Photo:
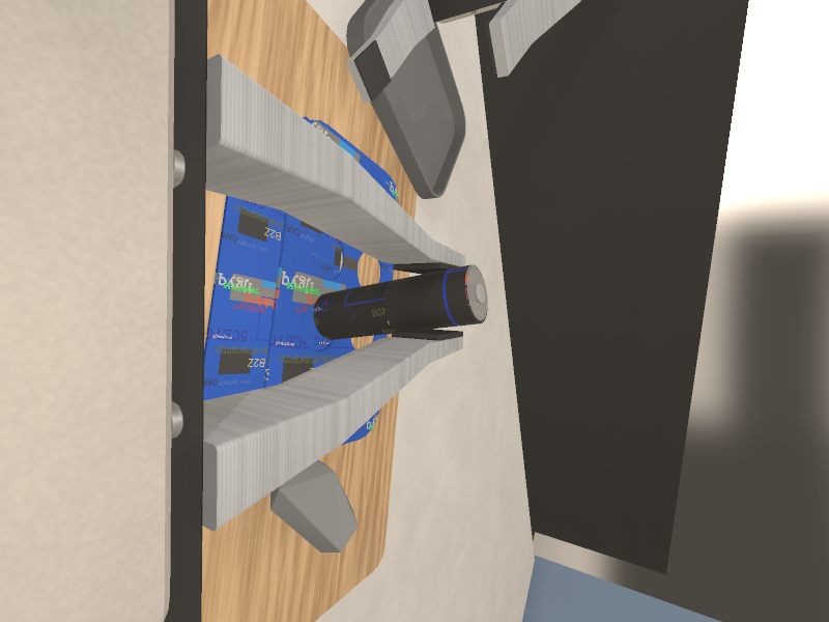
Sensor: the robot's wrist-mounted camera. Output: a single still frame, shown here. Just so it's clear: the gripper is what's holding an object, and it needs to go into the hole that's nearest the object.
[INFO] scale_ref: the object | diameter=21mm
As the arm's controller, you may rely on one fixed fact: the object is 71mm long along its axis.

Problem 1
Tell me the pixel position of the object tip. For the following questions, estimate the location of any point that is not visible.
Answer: (330, 316)
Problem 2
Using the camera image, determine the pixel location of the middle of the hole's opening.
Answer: (321, 326)
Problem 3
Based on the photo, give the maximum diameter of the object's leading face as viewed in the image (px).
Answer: 47 px
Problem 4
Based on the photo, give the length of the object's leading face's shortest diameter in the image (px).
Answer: 33 px
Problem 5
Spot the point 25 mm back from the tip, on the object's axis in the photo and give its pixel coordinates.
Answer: (375, 309)
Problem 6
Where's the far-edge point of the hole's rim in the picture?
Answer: (338, 327)
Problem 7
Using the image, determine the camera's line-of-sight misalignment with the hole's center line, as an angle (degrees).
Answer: 46.1°
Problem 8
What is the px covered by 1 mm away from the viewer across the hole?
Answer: 1.5
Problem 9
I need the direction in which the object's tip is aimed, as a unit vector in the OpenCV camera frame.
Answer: [-0.86, 0.12, 0.50]
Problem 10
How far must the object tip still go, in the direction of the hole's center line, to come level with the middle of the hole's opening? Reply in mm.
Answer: 8.1 mm
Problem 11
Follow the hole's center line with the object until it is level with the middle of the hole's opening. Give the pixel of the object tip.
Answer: (316, 315)
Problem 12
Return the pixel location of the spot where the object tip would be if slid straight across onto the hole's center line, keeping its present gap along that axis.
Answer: (334, 327)
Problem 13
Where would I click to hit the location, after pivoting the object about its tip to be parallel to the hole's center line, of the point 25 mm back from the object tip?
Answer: (375, 319)
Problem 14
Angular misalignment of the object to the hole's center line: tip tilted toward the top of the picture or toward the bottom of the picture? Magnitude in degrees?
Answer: down, 8.9°
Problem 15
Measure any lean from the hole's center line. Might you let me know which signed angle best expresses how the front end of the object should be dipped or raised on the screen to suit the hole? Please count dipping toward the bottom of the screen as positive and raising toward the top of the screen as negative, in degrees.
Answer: -8.9°
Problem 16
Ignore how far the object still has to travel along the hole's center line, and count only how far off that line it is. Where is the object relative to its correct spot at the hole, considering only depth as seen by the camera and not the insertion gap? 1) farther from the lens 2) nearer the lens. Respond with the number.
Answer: 2
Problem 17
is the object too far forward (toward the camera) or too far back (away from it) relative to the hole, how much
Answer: too far forward, 3.5 mm
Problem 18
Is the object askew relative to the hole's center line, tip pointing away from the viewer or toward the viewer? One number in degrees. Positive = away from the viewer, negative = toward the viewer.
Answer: 1.0
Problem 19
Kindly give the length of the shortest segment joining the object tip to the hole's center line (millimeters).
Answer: 5.9 mm
